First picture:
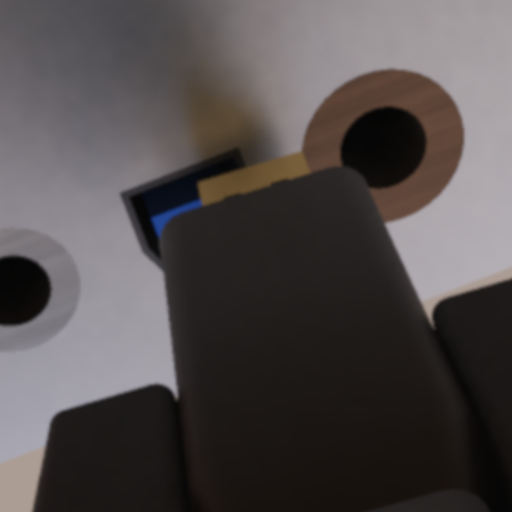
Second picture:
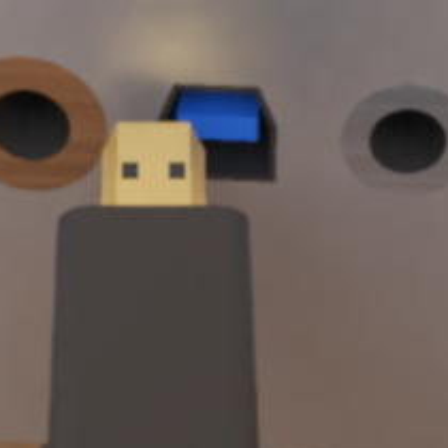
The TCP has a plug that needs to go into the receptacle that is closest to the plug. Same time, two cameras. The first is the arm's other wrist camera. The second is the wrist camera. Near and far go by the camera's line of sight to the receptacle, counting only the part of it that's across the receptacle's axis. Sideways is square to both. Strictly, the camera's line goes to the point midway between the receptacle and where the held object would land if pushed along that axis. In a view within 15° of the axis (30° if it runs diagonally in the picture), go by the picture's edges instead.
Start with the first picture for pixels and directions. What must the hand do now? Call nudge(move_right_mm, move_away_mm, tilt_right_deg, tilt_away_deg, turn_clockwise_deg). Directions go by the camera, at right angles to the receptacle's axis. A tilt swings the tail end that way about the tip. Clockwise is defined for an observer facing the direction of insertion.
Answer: nudge(-4.8, -0.2, 5, 7, -2)
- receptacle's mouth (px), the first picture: (197, 219)
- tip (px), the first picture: (263, 209)
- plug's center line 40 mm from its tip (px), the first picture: (340, 482)
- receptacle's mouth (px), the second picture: (216, 133)
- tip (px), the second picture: (153, 155)
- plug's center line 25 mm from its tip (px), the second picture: (153, 394)
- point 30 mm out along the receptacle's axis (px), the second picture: (179, 386)
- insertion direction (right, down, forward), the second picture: [0.11, -0.75, 0.65]
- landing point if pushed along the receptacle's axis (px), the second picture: (157, 134)
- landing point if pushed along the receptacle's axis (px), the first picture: (254, 193)
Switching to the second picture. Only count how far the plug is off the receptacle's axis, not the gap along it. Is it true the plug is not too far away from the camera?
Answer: No
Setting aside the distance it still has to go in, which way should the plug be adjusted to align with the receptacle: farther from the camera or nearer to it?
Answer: Nearer
